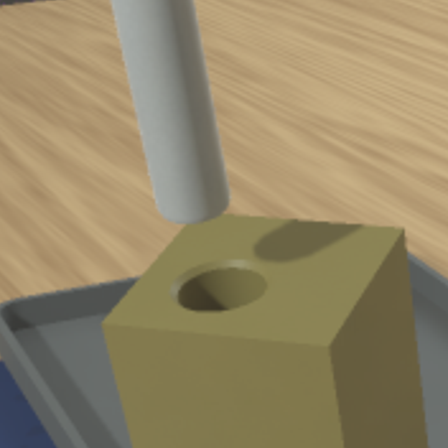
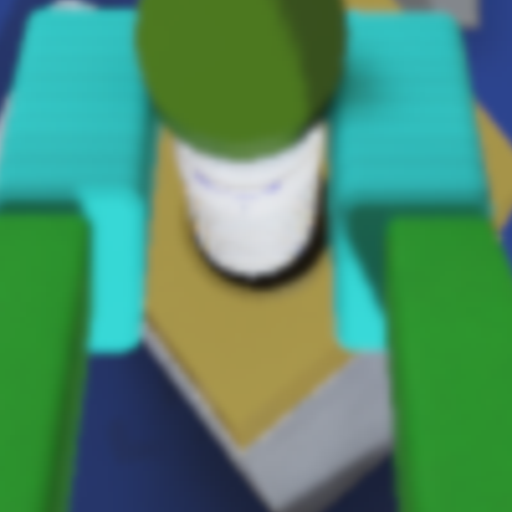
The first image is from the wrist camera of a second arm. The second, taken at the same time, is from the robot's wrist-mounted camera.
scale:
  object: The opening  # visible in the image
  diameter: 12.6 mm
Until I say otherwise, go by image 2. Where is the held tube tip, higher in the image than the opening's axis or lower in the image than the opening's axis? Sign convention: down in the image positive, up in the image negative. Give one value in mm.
+1

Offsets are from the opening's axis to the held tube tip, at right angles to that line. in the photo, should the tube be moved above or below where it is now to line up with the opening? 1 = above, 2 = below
1
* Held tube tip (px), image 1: (195, 207)
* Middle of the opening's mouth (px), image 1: (221, 285)
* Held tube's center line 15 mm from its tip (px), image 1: (173, 103)
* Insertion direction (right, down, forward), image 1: [0.06, 0.78, 0.62]
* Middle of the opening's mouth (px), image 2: (262, 214)
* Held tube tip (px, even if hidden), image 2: (253, 210)
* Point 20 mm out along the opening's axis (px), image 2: (261, 182)
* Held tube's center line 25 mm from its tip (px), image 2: (250, 168)
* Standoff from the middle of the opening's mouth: 12 mm
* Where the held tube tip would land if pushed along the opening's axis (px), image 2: (254, 229)
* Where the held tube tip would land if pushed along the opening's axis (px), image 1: (211, 286)
